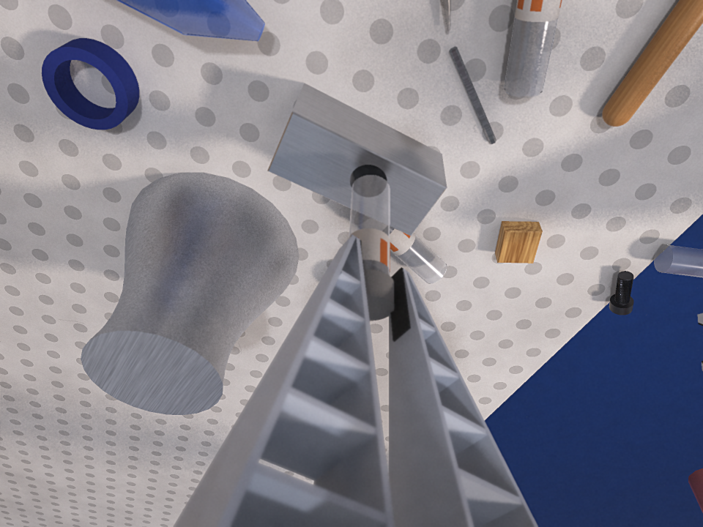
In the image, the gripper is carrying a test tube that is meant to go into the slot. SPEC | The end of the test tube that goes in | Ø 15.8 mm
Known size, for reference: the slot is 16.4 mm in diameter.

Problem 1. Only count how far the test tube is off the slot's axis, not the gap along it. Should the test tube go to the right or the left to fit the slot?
It should go to the left.
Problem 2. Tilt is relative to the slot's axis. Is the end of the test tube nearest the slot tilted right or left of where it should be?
left
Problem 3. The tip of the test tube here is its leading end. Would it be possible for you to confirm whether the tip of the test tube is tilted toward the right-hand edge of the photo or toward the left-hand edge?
It is tilted toward the left-hand edge.
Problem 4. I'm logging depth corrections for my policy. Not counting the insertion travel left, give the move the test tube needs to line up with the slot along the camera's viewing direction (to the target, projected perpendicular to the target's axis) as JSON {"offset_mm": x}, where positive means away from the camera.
{"offset_mm": 3.1}
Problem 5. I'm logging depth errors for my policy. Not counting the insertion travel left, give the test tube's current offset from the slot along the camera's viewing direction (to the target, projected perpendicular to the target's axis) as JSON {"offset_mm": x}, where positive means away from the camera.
{"offset_mm": -3.1}
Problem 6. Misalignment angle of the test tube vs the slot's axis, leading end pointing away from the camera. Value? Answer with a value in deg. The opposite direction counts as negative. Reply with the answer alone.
-14.7
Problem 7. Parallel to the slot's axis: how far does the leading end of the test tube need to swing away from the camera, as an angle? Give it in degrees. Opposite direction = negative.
14.7
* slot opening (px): (368, 181)
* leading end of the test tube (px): (370, 187)
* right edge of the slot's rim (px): (386, 183)
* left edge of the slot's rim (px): (349, 179)
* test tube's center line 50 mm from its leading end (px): (367, 289)
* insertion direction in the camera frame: [0.07, -0.66, 0.75]
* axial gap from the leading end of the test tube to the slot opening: 9.6 mm
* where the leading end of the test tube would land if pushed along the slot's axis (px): (371, 175)
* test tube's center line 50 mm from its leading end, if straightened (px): (364, 264)
